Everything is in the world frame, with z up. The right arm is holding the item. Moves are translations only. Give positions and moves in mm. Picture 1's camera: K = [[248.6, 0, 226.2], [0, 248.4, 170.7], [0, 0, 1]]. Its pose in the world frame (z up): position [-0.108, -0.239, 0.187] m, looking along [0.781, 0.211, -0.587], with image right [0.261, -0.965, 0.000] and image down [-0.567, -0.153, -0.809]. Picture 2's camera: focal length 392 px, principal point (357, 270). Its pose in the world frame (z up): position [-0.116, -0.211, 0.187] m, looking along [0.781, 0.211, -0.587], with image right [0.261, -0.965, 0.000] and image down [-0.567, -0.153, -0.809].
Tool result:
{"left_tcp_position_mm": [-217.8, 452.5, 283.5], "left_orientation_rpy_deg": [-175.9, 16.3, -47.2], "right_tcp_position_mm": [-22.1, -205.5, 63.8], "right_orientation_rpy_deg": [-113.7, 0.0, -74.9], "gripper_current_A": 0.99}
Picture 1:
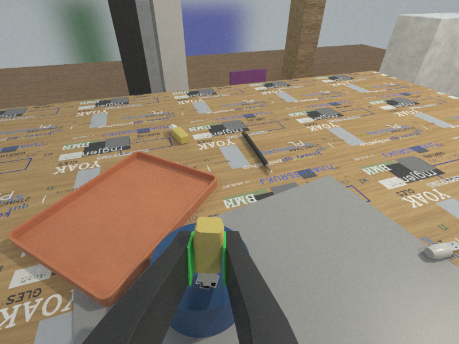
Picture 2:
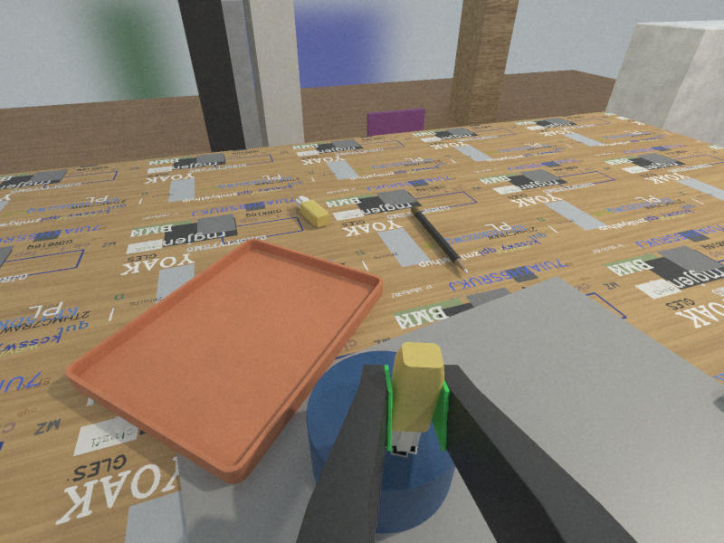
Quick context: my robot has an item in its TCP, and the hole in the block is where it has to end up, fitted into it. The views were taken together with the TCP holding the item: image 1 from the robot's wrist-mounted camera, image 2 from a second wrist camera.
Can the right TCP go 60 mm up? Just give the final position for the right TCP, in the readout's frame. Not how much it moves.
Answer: [-22.1, -205.5, 123.8]
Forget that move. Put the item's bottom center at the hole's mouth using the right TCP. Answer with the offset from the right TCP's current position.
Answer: [0.0, 0.1, -2.1]
